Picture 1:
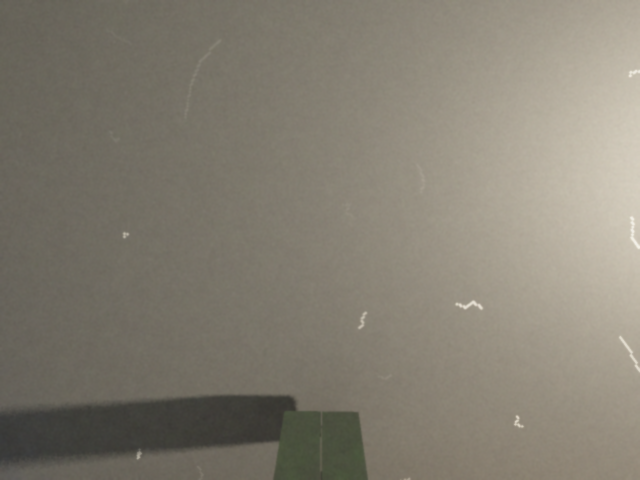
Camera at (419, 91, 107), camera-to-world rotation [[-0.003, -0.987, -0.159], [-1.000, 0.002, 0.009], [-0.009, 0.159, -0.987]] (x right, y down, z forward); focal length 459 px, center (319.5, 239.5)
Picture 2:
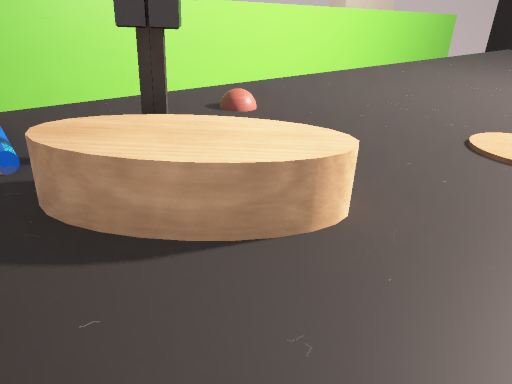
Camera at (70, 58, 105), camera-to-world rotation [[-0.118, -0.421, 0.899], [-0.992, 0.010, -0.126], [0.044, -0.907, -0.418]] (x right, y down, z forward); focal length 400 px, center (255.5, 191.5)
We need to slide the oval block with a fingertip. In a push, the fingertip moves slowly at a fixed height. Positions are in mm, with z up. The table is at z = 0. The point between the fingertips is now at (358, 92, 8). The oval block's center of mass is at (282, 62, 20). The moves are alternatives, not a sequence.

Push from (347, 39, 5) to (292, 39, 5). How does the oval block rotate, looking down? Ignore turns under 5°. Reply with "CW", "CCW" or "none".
CW

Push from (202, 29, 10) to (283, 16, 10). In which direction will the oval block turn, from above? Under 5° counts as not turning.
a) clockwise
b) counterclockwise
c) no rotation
b

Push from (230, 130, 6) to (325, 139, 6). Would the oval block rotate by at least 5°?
Yes.

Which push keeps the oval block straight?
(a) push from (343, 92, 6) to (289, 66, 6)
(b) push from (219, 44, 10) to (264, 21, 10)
(a)

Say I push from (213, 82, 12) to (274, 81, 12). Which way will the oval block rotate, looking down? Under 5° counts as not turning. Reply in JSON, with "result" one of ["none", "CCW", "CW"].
{"result": "CW"}

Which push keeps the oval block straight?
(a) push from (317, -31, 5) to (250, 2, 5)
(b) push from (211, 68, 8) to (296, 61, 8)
(b)

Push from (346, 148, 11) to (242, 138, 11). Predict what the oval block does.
It slides, and turns counterclockwise by about 30° (seen from above).

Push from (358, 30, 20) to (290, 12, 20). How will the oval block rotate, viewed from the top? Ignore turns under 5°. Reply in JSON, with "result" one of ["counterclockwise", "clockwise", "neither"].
{"result": "clockwise"}

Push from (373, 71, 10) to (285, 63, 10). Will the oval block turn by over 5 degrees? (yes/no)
no

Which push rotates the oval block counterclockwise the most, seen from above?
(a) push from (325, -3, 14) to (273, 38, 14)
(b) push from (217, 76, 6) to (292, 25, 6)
(b)
